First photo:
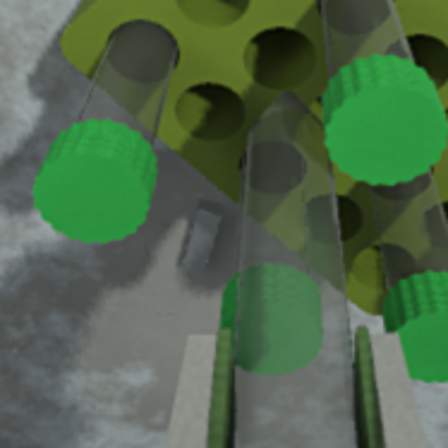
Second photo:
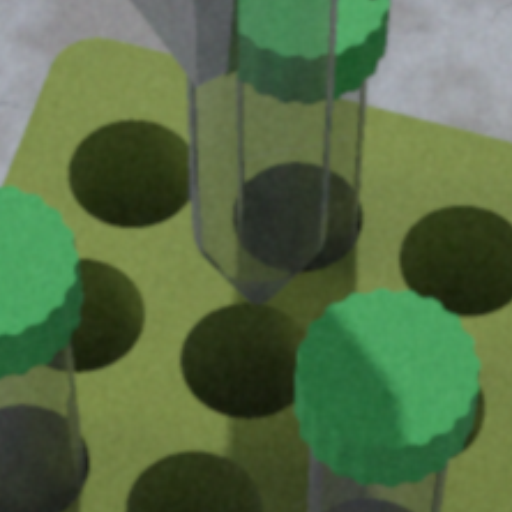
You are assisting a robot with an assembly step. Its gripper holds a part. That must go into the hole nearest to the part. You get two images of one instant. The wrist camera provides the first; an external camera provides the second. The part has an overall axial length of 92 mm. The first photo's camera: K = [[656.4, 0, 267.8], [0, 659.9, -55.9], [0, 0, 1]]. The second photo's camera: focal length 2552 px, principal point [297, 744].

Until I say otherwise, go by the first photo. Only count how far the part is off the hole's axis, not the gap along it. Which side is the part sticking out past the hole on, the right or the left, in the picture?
right

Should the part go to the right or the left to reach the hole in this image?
The left
